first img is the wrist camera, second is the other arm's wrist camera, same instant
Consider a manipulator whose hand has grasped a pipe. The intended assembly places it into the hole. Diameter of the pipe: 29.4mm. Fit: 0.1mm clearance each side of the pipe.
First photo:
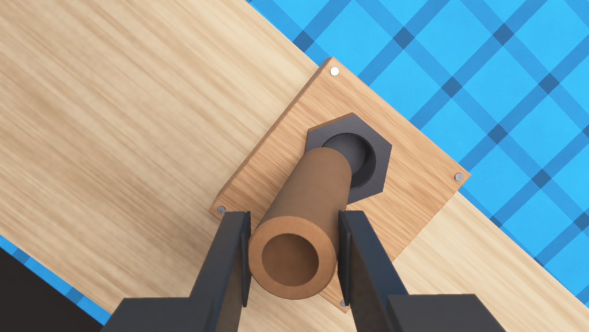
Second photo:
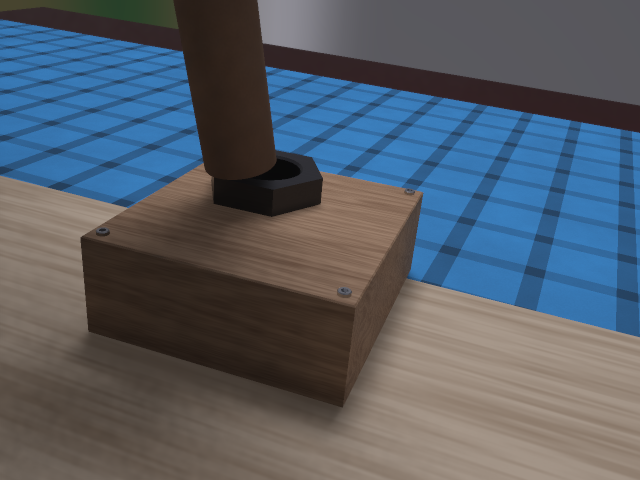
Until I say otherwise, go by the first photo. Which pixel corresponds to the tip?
[323, 174]
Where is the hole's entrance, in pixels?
[346, 162]
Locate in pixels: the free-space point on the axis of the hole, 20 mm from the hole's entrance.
[351, 170]
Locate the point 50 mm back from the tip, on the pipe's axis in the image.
[310, 207]
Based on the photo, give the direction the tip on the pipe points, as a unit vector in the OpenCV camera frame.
[0.16, -0.27, 0.95]
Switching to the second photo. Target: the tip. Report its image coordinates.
[240, 162]
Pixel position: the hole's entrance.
[265, 166]
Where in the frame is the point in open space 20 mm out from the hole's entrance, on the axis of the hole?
[268, 120]
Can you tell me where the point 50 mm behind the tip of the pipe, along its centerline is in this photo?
[221, 40]
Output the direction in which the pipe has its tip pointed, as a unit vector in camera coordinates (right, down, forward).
[0.07, 0.84, 0.54]
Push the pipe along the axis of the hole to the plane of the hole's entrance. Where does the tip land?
[240, 172]
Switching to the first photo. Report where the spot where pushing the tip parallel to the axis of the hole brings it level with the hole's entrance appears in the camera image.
[322, 172]
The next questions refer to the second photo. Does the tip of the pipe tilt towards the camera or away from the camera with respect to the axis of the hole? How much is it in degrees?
away, 6°
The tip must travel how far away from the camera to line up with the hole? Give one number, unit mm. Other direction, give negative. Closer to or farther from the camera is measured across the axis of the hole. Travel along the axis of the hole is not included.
8.8
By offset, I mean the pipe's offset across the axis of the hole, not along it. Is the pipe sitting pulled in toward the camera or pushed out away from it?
Pulled in toward the camera, 8.8 mm.
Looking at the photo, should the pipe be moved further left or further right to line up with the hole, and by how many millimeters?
Further right, 10.5 mm
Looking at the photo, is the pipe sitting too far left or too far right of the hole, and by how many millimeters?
Too far left, 10.5 mm
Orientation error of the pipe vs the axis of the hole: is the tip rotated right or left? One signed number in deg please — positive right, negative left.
9
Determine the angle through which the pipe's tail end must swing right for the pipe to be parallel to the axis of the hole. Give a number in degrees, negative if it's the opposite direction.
9
